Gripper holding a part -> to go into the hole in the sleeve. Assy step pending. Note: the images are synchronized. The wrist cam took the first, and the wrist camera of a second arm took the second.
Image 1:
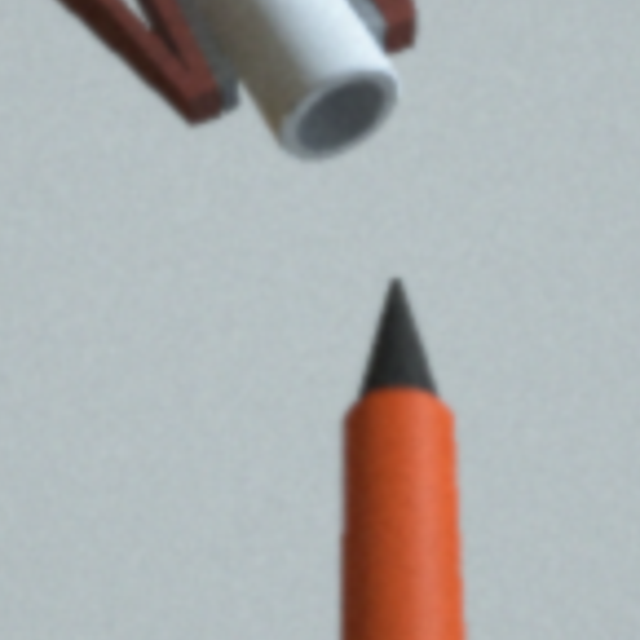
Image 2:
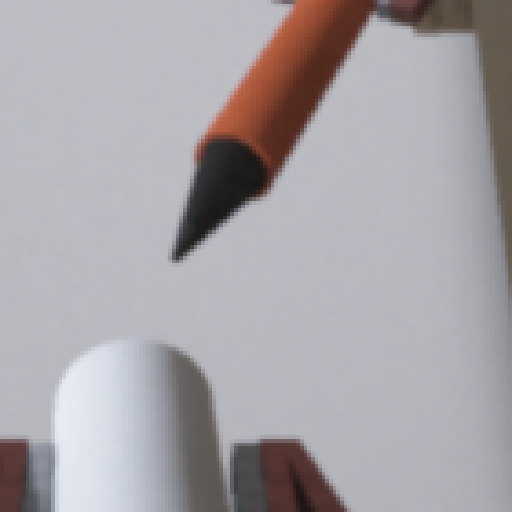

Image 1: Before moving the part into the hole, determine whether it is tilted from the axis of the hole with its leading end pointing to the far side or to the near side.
far side
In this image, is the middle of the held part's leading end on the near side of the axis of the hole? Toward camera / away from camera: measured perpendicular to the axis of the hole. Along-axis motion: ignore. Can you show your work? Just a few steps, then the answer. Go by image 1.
Image 1: leading end at (395, 280), hole at (341, 116)
Image 2: leading end at (174, 259), hole at (134, 404)
Let g be the gap along the axis, d the offset away from image 1's camera, and s the offset to the right in image 1
s ≈ -4.0 mm
In image 1 it looks 15.4 mm out along the axis: 0.85 g + 0.53 d + 0.01 s = 15.4
In image 2 it looks 13.9 mm out along the axis: 0.6 g - 0.75 d + 0.29 s = 13.9
Solving: g = 20.5 mm, d = -3.7 mm
Answer: yes
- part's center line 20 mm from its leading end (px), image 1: (399, 457)
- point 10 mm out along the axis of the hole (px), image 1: (388, 189)
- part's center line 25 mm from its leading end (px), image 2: (259, 126)
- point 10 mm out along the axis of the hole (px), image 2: (130, 338)
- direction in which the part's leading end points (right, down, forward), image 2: [-0.44, 0.45, -0.78]
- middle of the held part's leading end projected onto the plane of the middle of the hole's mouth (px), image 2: (190, 381)
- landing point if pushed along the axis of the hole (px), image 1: (296, 121)
